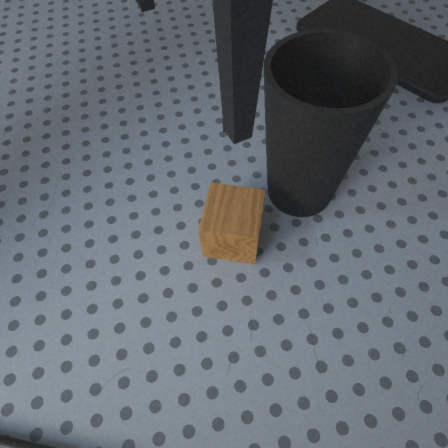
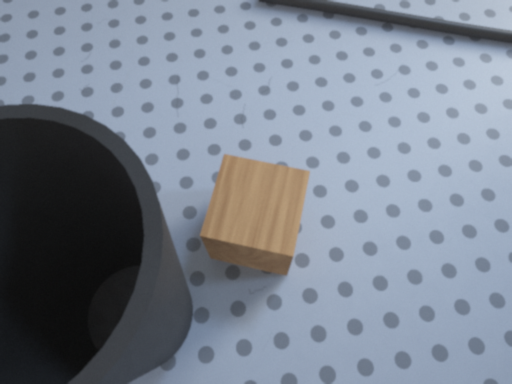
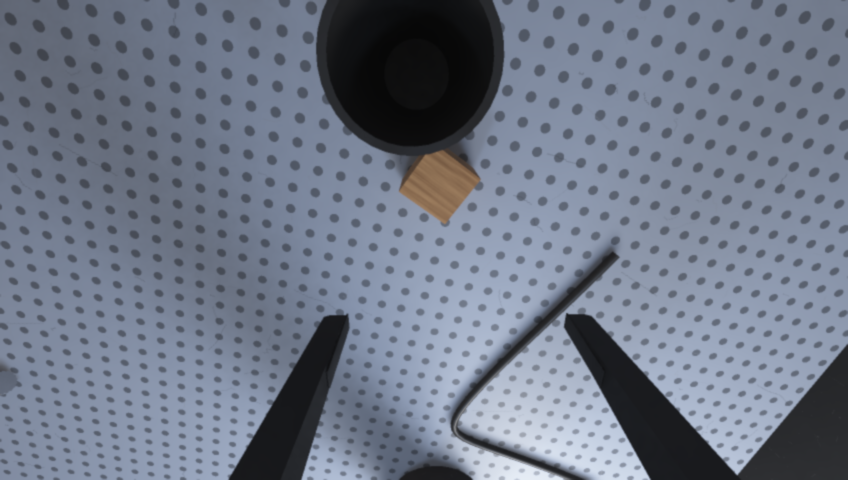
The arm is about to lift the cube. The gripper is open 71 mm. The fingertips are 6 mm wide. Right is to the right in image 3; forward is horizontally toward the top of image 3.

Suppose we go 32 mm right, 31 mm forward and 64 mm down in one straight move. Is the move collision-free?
Yes.
